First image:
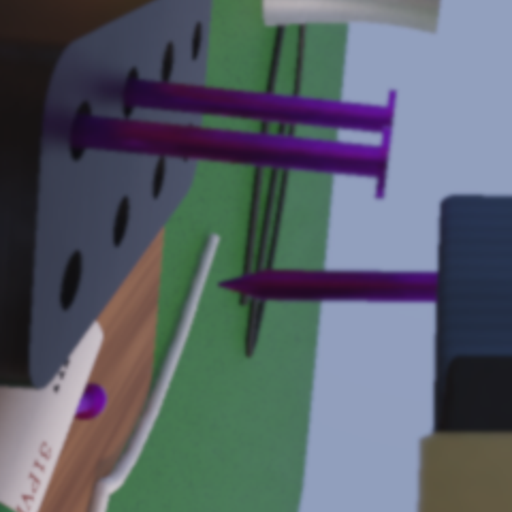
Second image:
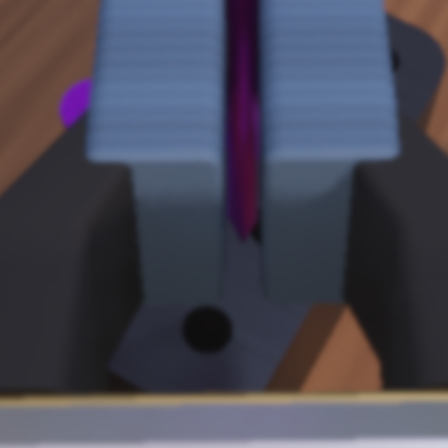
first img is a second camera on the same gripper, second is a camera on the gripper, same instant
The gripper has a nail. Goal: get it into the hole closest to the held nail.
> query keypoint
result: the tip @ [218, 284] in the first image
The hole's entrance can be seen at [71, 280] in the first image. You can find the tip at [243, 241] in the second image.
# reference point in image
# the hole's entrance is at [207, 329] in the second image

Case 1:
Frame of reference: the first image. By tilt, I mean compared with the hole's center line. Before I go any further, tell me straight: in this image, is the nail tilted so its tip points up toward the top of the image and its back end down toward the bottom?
No
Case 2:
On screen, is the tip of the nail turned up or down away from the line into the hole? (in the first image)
down
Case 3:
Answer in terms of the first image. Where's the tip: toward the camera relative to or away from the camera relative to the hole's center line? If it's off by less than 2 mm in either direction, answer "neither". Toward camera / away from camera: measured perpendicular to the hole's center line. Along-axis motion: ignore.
Away
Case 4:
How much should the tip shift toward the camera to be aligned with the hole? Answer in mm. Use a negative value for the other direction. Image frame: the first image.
4
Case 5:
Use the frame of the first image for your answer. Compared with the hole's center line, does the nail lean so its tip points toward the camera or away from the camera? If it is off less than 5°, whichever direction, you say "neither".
neither
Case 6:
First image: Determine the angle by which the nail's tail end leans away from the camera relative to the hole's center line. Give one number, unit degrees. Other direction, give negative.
-3
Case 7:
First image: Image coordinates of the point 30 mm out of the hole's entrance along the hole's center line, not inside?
[359, 305]
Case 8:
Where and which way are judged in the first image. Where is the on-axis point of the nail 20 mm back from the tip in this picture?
[400, 286]
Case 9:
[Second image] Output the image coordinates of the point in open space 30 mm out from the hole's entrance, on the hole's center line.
[227, 184]
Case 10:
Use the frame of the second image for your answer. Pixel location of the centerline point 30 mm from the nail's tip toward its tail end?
[242, 66]
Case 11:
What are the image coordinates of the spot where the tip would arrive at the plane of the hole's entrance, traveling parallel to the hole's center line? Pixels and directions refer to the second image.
[232, 305]
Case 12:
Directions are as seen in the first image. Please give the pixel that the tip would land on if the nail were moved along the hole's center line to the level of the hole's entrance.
[85, 272]
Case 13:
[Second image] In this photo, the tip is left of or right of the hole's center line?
Right
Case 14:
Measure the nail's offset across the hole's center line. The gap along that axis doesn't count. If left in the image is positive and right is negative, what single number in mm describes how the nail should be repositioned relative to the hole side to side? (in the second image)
+3 mm
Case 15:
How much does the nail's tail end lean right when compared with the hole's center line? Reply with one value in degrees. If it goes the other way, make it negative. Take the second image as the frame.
-5
